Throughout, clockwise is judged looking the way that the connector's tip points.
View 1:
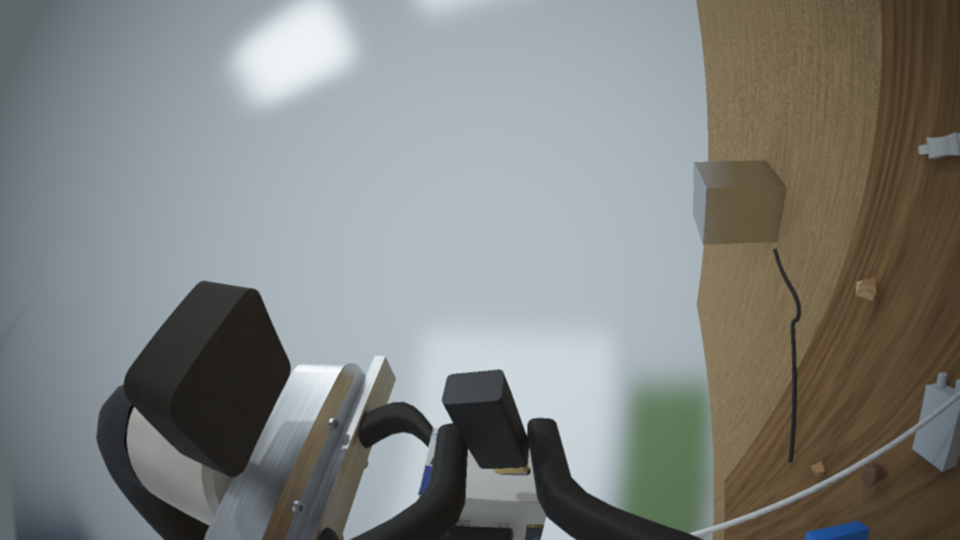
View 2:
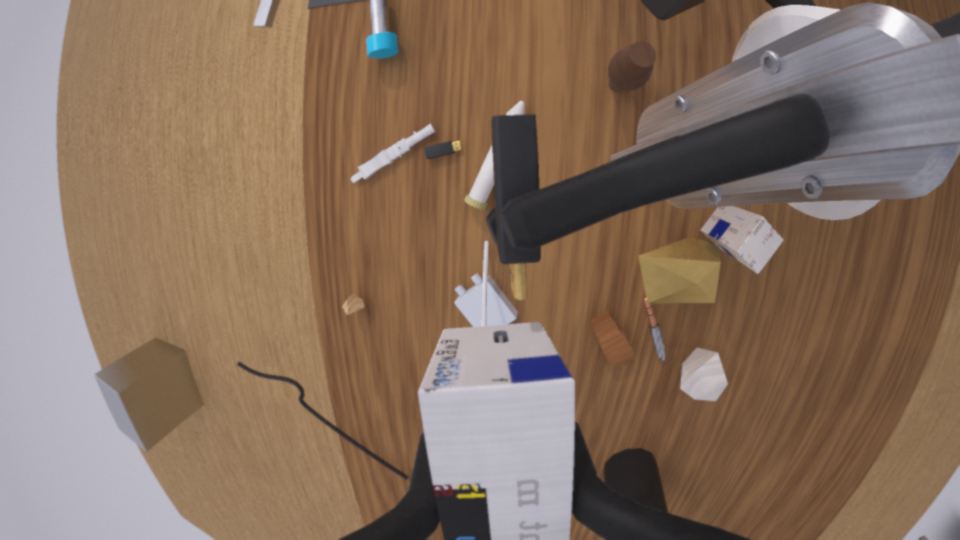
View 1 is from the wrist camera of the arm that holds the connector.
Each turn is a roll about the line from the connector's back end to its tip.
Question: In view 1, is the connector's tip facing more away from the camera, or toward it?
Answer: Away
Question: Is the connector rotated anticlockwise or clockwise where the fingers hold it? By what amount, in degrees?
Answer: Clockwise, 7°
